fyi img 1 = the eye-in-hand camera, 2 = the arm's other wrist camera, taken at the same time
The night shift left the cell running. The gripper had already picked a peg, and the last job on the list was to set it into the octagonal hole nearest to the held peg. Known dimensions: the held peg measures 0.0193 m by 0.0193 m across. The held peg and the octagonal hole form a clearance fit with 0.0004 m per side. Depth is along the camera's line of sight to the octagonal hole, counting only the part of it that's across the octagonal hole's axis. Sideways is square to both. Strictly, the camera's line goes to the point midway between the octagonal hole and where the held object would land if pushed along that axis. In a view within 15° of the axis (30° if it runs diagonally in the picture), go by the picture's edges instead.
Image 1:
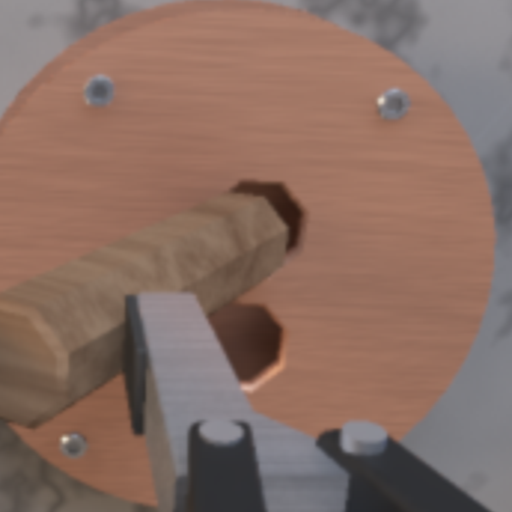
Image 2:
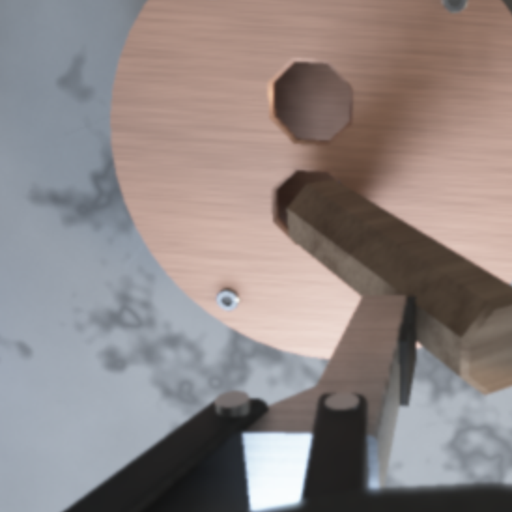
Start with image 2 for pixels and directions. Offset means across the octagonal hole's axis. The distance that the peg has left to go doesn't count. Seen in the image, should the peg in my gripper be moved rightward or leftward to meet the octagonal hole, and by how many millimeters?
Leftward, 3.7 mm
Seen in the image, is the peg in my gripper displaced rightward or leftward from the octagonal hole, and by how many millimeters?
Rightward, 3.7 mm
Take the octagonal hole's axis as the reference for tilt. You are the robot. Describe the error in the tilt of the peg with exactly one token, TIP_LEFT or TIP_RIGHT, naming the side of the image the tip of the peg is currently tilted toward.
TIP_LEFT
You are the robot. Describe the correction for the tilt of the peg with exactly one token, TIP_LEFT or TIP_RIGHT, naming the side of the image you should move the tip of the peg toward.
TIP_RIGHT
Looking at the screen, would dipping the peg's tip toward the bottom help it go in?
Yes
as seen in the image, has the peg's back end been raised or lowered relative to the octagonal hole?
it's been lowered.
